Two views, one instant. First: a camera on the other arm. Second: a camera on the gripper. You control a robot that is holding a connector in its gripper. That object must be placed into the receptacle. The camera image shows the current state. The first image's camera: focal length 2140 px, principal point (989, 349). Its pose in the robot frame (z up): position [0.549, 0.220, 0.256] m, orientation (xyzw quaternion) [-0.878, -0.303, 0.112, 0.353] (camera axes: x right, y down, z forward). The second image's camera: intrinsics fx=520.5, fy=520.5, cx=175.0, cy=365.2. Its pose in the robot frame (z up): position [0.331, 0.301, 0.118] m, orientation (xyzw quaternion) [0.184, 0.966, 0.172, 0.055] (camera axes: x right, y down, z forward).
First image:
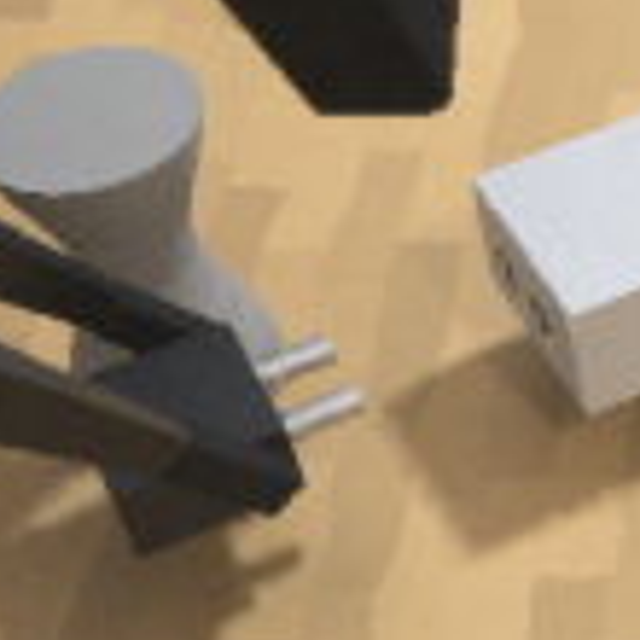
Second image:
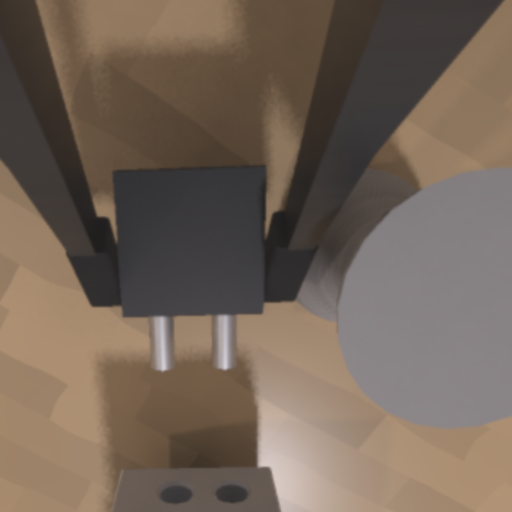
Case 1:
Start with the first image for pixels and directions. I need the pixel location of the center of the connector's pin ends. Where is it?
(344, 372)

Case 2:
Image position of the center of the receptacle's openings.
(523, 293)

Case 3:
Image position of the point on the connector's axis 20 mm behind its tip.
(212, 426)

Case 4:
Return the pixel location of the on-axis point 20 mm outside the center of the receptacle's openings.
(400, 344)

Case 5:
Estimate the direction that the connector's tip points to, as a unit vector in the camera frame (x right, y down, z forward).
[0.85, -0.38, 0.37]

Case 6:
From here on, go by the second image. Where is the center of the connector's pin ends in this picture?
(193, 365)

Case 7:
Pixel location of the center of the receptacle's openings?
(203, 491)

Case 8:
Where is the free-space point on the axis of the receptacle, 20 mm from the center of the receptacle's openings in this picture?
(200, 407)

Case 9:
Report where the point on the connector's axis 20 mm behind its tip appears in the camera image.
(191, 263)

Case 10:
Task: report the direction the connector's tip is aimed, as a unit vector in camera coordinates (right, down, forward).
[0.03, 0.94, 0.34]

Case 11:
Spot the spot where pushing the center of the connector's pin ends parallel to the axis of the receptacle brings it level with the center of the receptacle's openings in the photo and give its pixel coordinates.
(198, 491)

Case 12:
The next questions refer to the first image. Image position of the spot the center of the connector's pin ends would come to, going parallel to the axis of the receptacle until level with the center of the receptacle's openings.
(526, 298)

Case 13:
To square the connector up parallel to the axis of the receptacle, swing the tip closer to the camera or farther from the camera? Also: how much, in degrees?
1 deg farther

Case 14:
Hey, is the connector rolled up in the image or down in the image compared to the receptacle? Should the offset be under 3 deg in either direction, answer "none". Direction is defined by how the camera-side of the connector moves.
none
